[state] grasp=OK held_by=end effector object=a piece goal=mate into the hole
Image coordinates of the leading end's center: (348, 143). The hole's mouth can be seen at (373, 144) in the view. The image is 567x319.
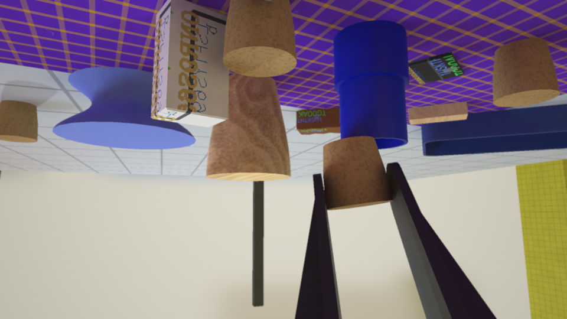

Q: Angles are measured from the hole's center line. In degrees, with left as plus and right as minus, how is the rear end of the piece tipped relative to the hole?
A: -7.4°
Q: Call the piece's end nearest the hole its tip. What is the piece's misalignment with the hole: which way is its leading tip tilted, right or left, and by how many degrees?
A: Left, 7.4 degrees
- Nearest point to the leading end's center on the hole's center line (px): (373, 147)
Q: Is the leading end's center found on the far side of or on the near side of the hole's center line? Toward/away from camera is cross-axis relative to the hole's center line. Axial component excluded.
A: Near side
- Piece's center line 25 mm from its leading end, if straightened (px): (350, 205)
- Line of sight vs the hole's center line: 79.5 degrees
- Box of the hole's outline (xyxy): [344, 138, 404, 149]
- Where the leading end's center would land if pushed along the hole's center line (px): (348, 140)
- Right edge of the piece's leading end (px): (374, 139)
